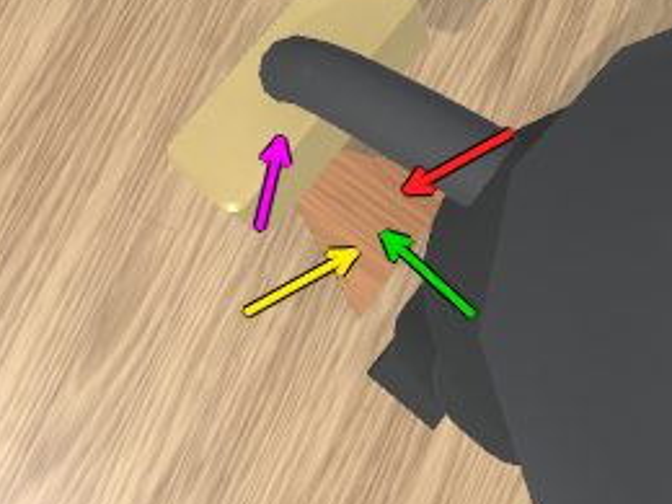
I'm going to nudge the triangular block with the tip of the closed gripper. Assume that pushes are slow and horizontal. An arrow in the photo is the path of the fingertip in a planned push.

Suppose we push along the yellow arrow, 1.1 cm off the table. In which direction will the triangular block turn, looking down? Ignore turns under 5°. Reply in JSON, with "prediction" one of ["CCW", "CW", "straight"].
{"prediction": "CCW"}
